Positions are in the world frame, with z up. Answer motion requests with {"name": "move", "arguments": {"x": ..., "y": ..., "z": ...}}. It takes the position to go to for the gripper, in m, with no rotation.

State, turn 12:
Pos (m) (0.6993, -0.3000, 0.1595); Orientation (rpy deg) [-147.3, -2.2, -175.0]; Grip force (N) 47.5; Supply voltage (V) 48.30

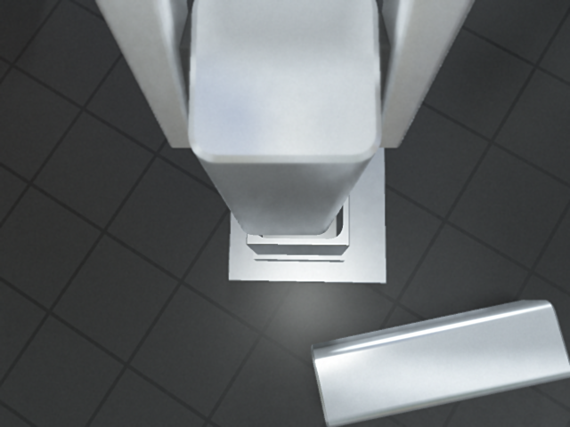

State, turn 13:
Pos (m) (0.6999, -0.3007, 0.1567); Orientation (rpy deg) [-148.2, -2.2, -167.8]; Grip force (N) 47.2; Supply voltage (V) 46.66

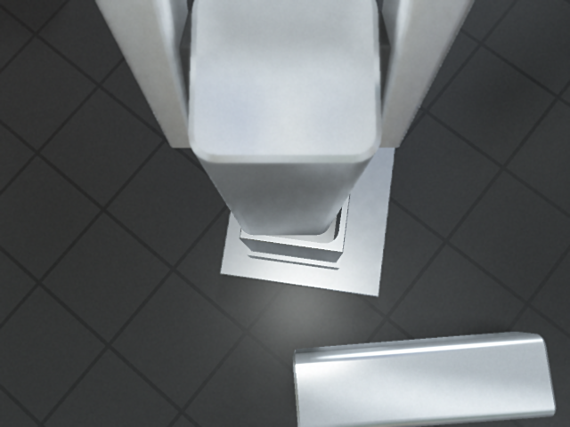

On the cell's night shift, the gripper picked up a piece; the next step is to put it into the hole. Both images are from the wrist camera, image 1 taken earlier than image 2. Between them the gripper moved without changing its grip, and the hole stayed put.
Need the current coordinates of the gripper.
(0.6999, -0.3007, 0.1567)
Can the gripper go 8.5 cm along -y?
{"name": "move", "arguments": {"x": 0.6999, "y": -0.3857, "z": 0.1567}}
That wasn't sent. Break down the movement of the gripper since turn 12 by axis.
(0.0006, -0.0007, -0.0028)
